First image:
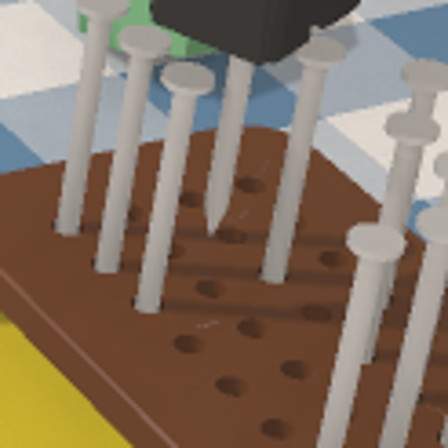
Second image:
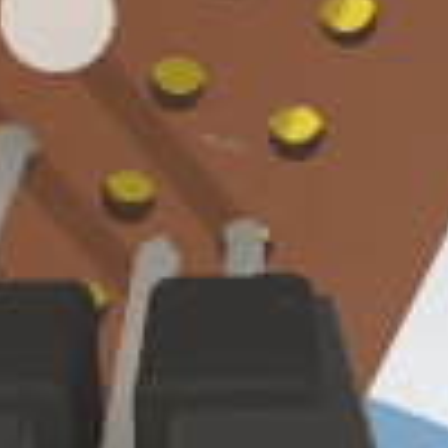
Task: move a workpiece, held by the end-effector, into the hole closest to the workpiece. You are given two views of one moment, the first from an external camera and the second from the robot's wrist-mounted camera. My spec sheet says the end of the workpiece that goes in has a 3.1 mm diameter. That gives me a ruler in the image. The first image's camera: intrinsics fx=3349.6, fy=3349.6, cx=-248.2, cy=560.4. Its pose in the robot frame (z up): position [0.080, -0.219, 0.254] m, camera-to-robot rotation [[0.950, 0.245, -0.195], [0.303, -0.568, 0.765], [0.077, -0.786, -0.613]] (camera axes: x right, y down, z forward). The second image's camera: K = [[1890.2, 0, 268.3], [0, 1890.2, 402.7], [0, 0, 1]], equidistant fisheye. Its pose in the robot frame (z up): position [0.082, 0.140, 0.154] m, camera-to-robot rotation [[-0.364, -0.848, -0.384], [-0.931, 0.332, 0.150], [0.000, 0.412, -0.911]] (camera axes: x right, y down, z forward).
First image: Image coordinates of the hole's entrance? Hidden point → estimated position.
(211, 288)
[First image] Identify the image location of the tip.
(211, 234)
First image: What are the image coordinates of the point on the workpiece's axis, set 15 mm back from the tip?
(228, 136)
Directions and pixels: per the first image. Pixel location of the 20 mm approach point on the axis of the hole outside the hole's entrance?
(235, 162)
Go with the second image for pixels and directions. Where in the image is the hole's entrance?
(128, 198)
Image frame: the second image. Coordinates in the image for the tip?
(160, 238)
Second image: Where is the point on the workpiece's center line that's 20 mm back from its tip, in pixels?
(144, 342)
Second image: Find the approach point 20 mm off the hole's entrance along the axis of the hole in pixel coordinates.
(108, 286)
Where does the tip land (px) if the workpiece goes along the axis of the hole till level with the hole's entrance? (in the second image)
(167, 196)
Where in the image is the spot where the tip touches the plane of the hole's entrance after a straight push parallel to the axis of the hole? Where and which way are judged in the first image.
(198, 298)
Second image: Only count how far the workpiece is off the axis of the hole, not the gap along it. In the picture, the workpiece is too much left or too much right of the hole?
Too much right
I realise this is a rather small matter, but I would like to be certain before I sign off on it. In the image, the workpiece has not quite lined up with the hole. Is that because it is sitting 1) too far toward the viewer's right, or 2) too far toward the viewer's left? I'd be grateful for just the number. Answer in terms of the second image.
1
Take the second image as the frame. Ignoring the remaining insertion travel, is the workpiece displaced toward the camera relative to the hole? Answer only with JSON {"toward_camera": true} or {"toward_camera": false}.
{"toward_camera": true}
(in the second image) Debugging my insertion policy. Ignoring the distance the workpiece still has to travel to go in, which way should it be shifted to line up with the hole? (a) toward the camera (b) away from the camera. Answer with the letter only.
b
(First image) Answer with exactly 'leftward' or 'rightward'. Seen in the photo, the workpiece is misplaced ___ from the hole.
leftward
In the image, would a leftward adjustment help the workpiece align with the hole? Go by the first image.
No
